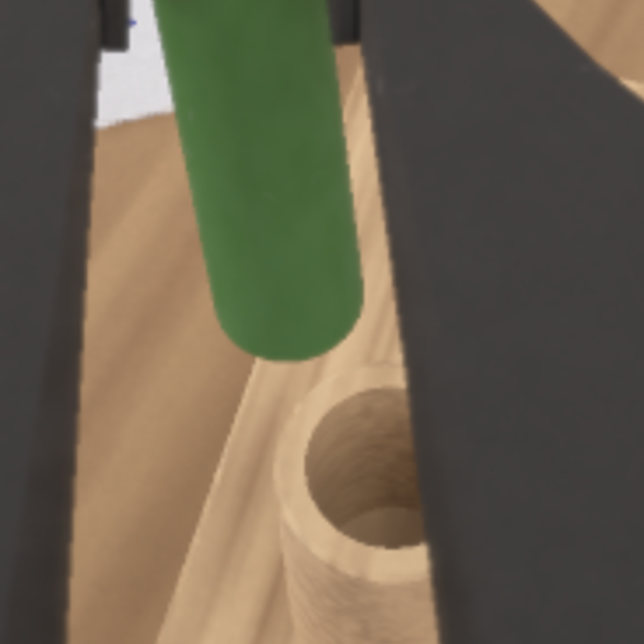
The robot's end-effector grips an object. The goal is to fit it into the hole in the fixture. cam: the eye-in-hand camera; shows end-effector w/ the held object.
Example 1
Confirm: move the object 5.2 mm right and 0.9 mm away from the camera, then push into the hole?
Yes. It's already straight, so go ahead.
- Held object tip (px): (288, 294)
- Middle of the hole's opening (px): (391, 466)
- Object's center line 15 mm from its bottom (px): (264, 143)
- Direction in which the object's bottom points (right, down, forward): [0.14, 0.67, 0.73]
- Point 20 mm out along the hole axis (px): (383, 305)
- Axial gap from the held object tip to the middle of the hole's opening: 23.4 mm
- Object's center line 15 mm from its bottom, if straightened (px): (273, 148)
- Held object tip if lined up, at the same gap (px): (382, 275)
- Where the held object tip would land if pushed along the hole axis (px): (307, 484)
